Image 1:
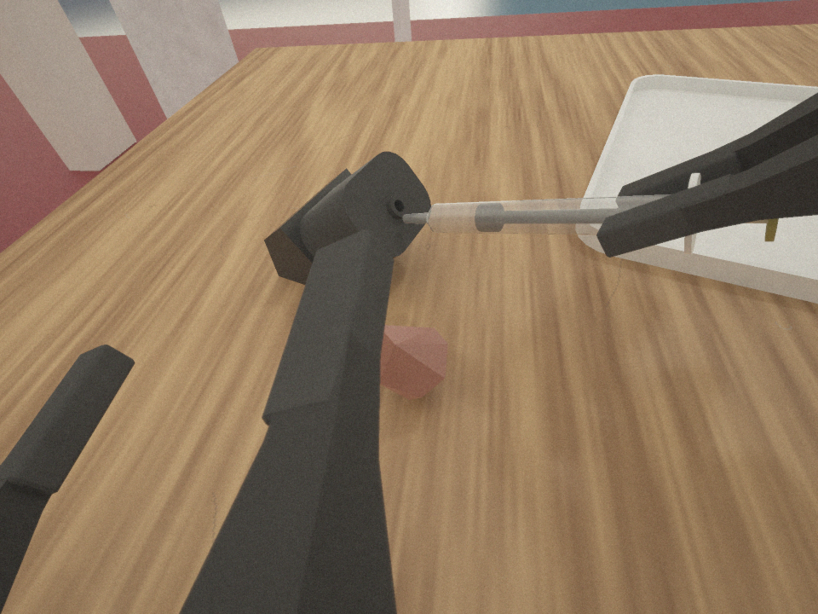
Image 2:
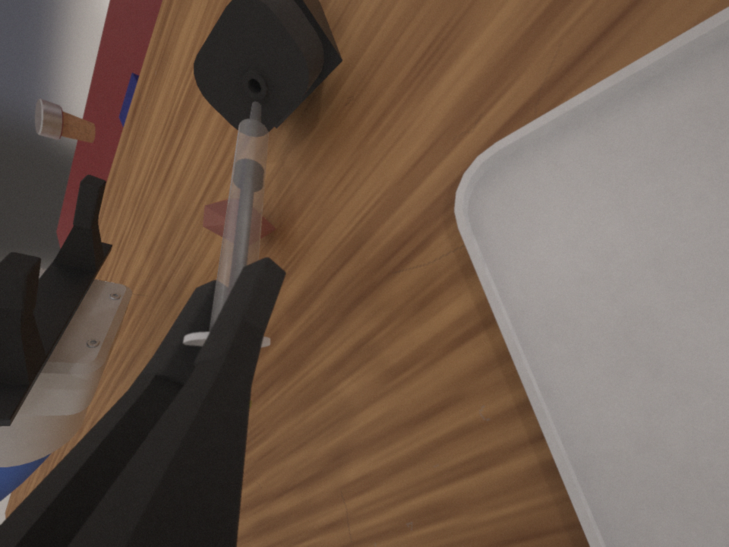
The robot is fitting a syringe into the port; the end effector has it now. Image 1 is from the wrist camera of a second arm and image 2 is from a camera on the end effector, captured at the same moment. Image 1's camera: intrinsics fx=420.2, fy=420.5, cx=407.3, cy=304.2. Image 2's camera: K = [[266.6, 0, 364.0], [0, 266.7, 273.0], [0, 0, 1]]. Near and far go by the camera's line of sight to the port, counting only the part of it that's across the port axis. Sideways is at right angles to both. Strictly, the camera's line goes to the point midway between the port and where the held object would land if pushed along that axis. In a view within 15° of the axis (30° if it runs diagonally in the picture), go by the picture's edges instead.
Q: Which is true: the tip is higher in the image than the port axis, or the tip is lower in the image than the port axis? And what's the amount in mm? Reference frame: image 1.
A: lower, 5.2 mm

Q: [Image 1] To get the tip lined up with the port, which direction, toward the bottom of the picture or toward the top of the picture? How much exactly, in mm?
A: up, 5.2 mm

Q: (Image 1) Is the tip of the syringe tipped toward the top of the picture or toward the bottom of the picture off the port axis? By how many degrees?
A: up, 20.8°

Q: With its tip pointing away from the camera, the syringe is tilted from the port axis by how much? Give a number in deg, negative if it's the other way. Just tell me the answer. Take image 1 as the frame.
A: -0.4

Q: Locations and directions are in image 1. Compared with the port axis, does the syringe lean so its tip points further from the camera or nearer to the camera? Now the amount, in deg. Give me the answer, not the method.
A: nearer, 0.4°
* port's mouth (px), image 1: (399, 205)
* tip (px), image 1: (405, 218)
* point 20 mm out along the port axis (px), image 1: (436, 184)
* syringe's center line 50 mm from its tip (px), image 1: (535, 217)
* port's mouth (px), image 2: (254, 86)
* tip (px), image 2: (256, 105)
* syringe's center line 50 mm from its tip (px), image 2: (244, 213)
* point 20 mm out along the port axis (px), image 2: (233, 103)
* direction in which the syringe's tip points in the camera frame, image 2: [-0.08, -0.92, 0.39]
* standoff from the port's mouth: 1.9 mm
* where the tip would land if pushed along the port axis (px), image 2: (258, 104)
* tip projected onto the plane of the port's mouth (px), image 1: (402, 220)

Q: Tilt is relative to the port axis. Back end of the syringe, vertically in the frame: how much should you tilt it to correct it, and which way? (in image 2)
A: 18.7°, up

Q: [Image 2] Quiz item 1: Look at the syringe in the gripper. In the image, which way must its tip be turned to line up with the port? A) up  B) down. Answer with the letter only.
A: B
